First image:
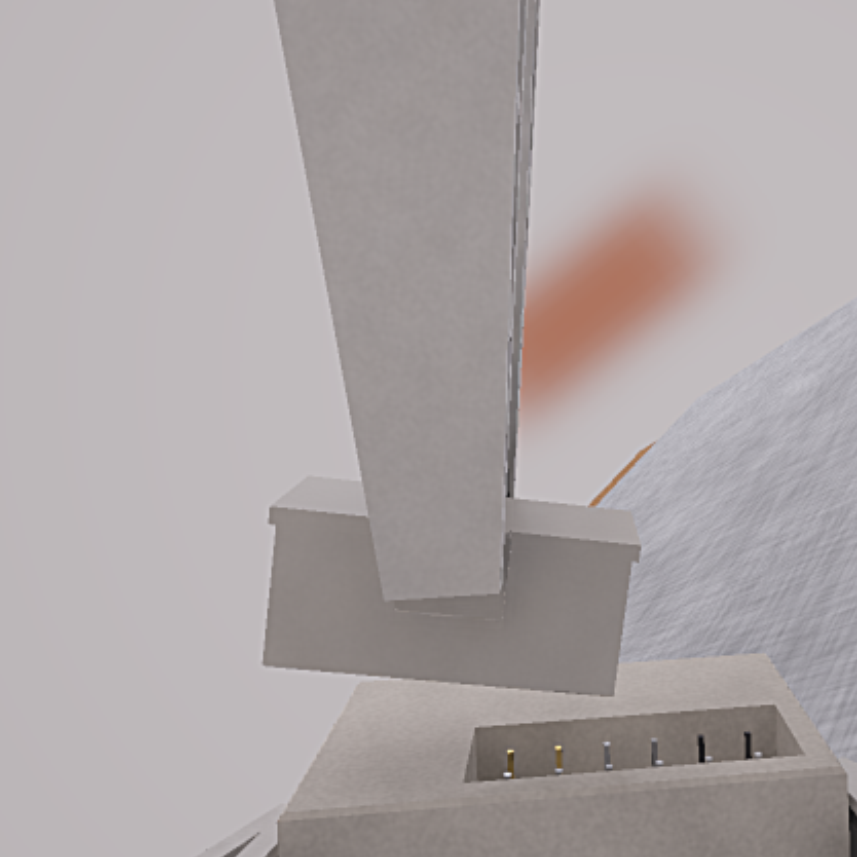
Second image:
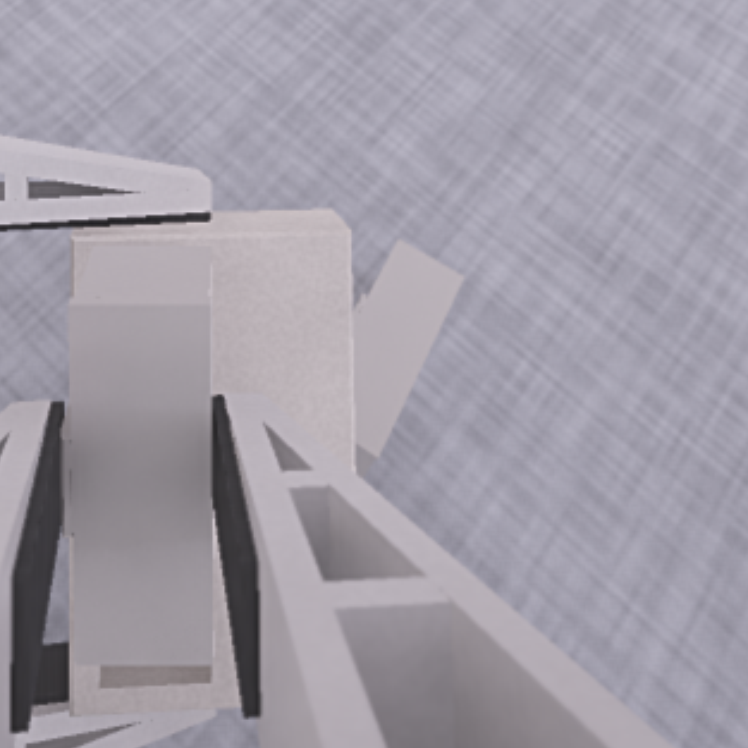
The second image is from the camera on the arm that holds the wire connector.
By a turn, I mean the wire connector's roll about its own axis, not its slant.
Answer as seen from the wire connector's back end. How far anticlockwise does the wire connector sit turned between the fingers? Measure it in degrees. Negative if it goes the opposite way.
0.5
